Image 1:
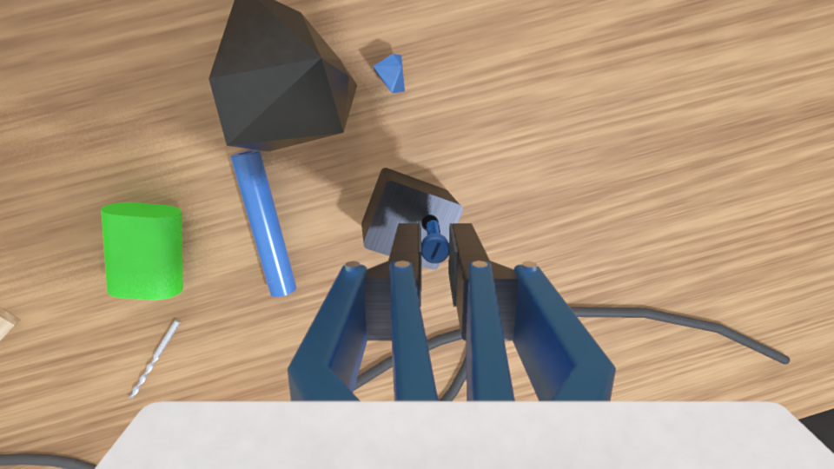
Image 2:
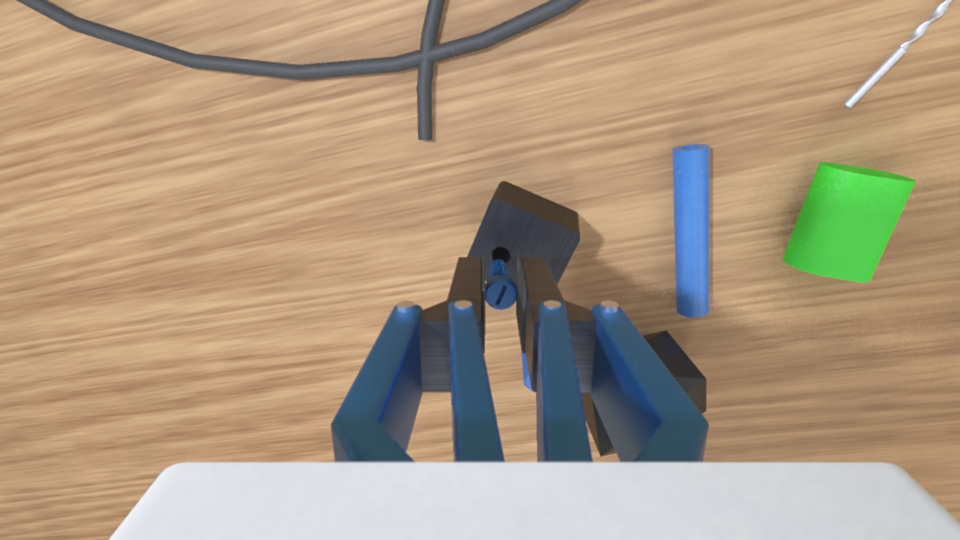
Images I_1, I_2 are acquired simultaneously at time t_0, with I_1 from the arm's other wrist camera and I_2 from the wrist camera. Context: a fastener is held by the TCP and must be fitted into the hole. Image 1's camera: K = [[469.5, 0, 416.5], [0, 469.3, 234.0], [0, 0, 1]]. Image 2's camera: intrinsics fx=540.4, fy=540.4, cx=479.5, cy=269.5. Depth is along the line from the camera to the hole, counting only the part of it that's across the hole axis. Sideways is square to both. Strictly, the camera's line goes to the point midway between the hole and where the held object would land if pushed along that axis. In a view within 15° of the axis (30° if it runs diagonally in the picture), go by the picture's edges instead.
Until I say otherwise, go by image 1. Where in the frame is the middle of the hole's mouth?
[429, 223]

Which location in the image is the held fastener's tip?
[433, 226]

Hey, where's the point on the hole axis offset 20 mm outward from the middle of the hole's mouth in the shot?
[437, 236]

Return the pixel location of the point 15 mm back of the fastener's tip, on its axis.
[434, 238]

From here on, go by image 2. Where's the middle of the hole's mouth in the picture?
[500, 256]

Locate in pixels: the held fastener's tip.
[498, 266]

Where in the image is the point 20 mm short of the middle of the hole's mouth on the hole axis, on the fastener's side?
[494, 274]

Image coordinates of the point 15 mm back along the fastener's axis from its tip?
[499, 280]

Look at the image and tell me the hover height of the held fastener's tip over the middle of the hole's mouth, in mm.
8.3

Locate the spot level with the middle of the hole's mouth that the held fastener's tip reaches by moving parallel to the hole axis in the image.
[500, 258]

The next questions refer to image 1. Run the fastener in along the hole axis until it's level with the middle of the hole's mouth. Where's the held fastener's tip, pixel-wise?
[429, 220]

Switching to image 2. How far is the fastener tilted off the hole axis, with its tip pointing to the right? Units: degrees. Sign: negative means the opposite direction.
-8

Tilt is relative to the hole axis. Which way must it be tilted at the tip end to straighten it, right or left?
right

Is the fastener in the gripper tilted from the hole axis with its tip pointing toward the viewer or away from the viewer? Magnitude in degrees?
4 degrees away

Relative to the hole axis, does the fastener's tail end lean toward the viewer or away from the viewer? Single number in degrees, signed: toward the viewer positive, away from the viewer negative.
4

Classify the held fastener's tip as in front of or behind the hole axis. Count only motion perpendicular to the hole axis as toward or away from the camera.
behind

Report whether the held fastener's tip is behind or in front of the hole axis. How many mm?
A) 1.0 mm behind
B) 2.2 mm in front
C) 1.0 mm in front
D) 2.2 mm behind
A
